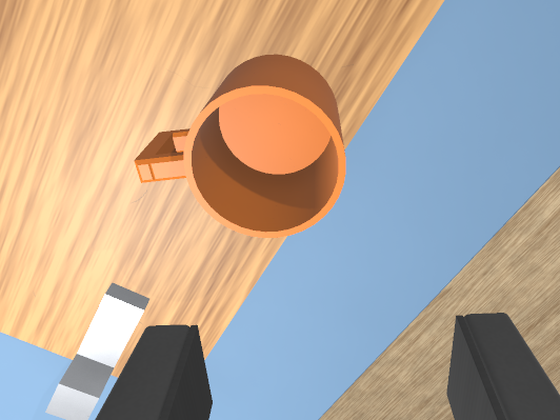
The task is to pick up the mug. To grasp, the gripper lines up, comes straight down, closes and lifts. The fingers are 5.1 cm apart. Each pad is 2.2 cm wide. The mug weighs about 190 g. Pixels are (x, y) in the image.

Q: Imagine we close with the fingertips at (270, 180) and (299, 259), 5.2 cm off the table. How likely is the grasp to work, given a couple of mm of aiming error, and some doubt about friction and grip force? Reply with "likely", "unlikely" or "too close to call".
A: likely
